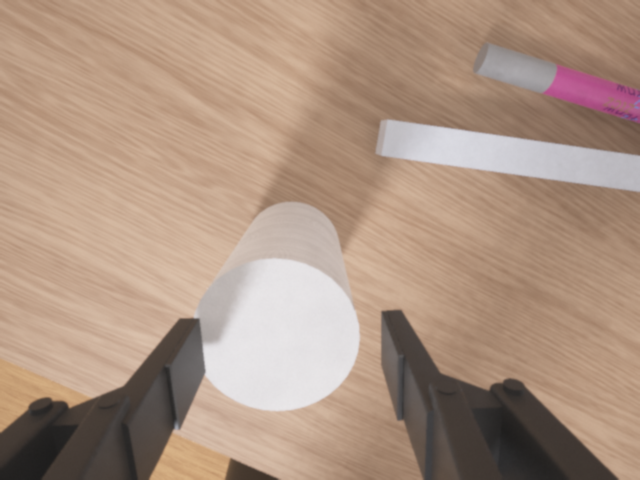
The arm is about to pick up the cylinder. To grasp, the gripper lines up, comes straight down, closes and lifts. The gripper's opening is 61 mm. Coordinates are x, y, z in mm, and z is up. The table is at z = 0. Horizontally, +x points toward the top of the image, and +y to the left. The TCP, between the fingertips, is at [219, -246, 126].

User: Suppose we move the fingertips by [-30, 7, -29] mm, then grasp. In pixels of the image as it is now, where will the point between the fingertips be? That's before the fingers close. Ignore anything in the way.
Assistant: [281, 372]

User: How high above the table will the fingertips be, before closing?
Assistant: 97 mm

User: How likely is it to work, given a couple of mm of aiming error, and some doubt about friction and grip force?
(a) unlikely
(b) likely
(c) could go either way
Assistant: c

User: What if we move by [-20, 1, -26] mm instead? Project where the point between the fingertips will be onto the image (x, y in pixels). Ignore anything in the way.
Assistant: [293, 354]

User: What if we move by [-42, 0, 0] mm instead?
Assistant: [294, 444]
